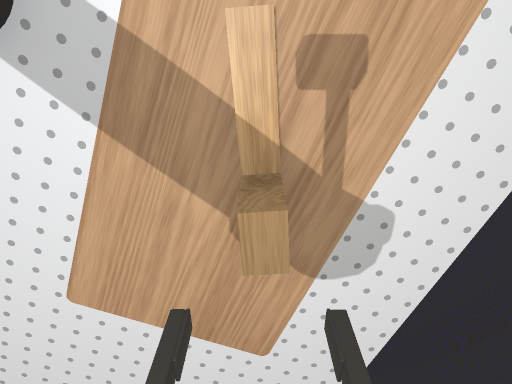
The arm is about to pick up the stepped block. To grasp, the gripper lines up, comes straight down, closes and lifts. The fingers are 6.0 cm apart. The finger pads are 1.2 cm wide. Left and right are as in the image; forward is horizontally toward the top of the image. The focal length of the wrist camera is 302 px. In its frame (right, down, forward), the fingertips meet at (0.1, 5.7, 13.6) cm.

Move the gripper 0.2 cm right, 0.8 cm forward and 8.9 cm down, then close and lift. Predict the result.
It's held firmly, and lifts cleanly.

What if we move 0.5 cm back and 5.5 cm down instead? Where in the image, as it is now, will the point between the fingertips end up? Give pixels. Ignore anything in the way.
(258, 253)

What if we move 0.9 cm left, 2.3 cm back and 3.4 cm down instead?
(242, 300)

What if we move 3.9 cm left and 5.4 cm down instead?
(194, 247)
